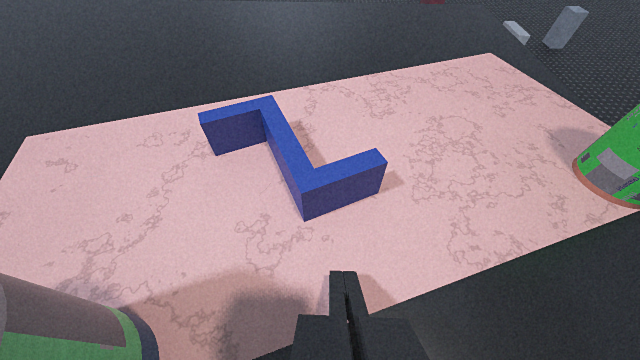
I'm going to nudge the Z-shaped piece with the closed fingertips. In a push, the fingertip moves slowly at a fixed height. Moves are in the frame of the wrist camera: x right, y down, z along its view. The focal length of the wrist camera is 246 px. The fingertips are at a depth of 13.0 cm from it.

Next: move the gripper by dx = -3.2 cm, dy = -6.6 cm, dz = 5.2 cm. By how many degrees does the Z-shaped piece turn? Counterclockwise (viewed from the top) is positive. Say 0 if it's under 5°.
0

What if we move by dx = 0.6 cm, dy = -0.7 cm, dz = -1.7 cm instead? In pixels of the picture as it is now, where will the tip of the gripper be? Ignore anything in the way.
(357, 283)

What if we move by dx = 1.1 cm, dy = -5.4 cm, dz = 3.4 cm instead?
(354, 180)

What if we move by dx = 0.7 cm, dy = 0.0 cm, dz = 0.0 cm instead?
(355, 282)

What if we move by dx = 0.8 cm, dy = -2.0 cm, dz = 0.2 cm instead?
(357, 242)

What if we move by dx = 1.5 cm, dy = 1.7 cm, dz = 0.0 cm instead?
(371, 315)
